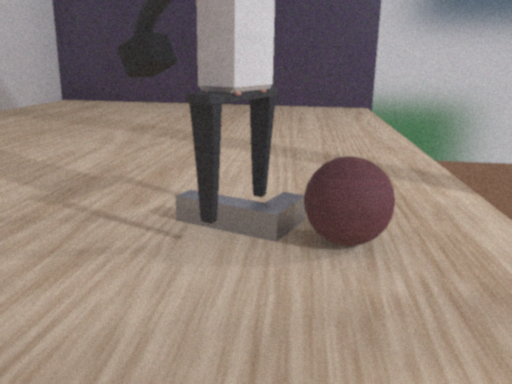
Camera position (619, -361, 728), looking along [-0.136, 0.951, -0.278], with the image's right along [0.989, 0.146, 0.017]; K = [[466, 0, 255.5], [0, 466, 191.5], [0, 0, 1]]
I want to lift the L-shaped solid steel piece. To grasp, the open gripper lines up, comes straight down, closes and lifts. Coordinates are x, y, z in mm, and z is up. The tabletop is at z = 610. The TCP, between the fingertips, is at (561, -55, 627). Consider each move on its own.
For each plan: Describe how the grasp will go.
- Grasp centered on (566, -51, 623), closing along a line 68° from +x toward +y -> It's held firmly, and lifts cleanly.
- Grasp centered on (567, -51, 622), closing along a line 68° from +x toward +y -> It's held firmly, and lifts cleanly.
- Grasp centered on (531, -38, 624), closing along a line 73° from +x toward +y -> It's held firmly, and lifts cleanly.
